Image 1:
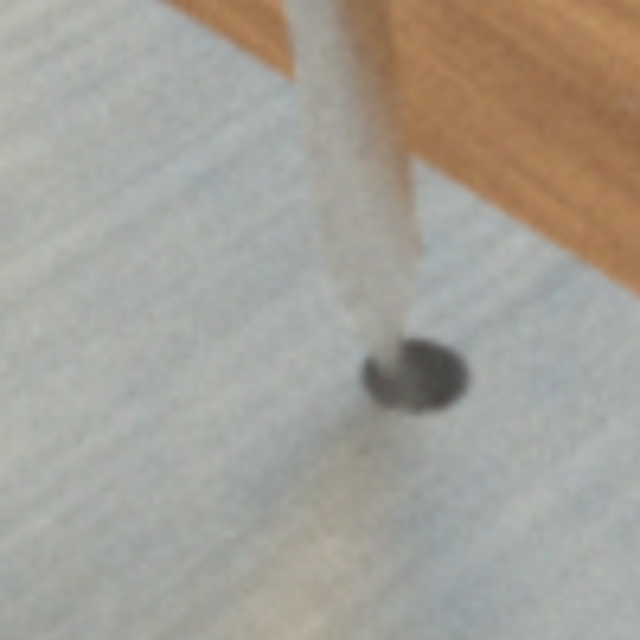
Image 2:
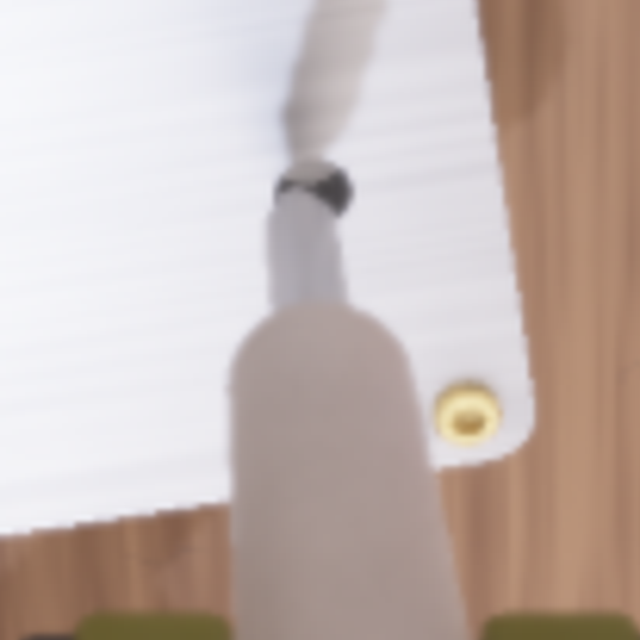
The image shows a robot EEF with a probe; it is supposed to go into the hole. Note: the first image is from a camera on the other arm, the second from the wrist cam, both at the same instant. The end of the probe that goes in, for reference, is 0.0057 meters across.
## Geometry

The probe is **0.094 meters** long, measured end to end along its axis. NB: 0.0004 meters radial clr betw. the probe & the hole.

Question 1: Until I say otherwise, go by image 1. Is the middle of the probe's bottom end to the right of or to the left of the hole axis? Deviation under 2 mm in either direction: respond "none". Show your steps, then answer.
Leading end at (390, 374), hole at (415, 375)
Gap along the axis ≈ 0.4 mm
Pushed straight in, it lands at (389, 379)
Its miss has a component of 25.5 px to the left
Scale that way ≈ 17.25 px/mm
Offset = 25.5 / 17.25 = 1.5 mm
Answer: none
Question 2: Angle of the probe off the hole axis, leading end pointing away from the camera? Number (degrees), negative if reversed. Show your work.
If it were straight, the probe would be seen about 46° from end-on
It's seen about 55° from end-on
Its tail end leans 55 - 46 = 9° further from the camera, so its leading end points nearer to the camera
Answer: -9
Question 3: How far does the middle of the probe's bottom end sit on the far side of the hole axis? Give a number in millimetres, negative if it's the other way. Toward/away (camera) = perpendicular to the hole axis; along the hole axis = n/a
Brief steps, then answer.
Image 1: leading end at (390, 374), hole at (415, 375)
Image 2: leading end at (295, 190), hole at (313, 193)
Let g be the gap along the axis, d the offset away from image 1's camera, and s the offset to the right in image 1
s ≈ -1.5 mm
In image 1 it looks 0.0 mm out along the axis: 0.72 g + 0.69 d = 0.0
In image 2 it looks -0.4 mm out along the axis: 0.54 g - 0.57 d + 0.62 s = -0.4
Solving: g = 0.5 mm, d = -0.5 mm
Answer: -0.5
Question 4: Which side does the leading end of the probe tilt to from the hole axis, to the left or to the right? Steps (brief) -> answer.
Leading end at (390, 374)
20 mm back along its center line: (348, 78)
If it were straight, that would be at (403, 107)
The difference has a component of 57.0 px to the left
At about 18.32 px/mm, that's 57.0 / 18.32 = 3.1 mm
Its tail end leans asin(3.1 / 20) = 9° that way, so its leading end points to the right
Answer: Right
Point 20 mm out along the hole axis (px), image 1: (430, 109)
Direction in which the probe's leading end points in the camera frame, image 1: [0.15, 0.86, 0.49]
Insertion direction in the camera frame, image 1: [0.00, 0.78, 0.62]
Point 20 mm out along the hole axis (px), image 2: (334, 345)
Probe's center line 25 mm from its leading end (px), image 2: (311, 317)
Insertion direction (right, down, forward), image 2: [0.00, -0.42, 0.91]
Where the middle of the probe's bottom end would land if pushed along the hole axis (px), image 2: (295, 187)
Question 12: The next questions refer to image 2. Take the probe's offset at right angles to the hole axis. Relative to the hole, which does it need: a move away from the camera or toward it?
away
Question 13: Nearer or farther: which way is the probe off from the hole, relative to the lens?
Nearer
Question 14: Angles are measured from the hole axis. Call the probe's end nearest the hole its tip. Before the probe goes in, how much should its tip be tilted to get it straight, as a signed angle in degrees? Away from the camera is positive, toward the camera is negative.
-12°
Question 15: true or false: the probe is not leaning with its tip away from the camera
false
